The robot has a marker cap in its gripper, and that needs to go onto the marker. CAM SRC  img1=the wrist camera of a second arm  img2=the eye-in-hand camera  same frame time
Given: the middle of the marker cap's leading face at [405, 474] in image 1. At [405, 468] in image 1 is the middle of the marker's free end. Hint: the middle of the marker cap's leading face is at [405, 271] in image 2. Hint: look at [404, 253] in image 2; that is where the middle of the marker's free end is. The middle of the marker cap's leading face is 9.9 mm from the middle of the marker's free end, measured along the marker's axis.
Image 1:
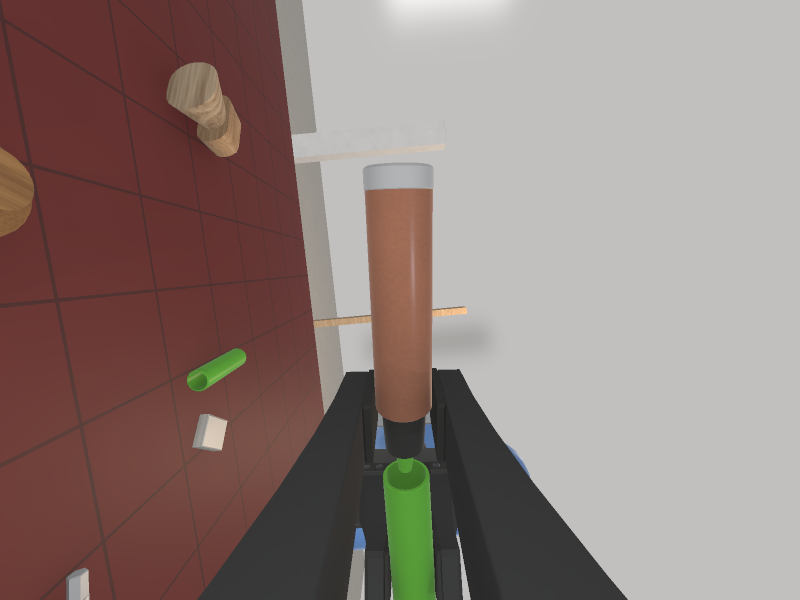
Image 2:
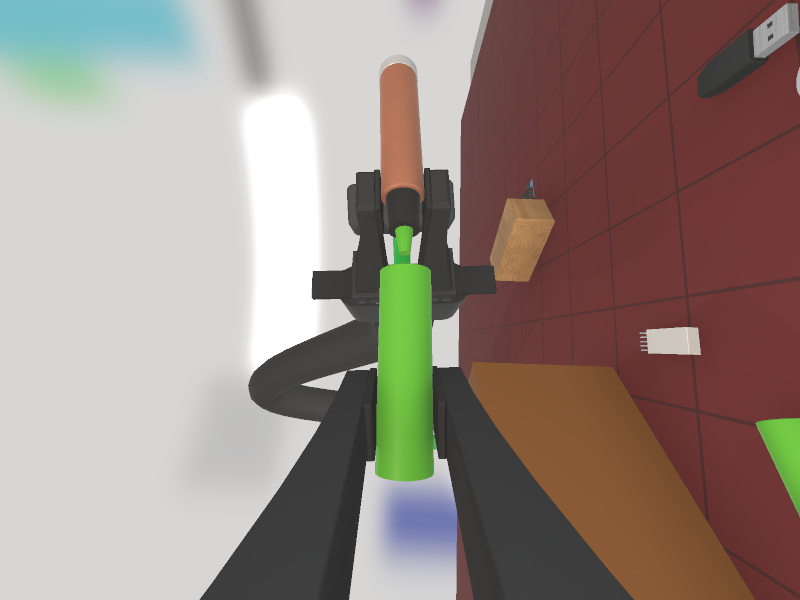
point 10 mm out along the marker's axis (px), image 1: [405, 494]
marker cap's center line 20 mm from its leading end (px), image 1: [409, 525]
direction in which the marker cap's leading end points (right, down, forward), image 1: [-0.06, -0.98, -0.19]
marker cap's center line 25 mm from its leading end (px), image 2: [405, 356]
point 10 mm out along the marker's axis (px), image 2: [406, 281]
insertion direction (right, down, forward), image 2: [-0.03, -0.95, 0.33]
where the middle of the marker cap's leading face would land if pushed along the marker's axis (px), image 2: [404, 242]
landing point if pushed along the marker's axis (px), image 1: [405, 449]
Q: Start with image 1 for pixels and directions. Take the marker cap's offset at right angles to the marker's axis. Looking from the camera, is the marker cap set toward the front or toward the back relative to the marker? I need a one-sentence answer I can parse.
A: It is set toward the back.
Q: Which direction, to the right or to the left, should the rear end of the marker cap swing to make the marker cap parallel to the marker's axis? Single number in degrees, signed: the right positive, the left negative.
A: -2.3
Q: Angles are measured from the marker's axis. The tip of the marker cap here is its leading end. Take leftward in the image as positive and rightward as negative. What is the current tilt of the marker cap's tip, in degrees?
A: 2.3°
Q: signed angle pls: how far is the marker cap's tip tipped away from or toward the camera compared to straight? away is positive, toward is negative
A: +5.0°
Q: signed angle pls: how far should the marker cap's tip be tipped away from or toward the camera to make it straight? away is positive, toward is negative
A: -5.0°
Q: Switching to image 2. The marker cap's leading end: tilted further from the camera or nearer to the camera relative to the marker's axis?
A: nearer
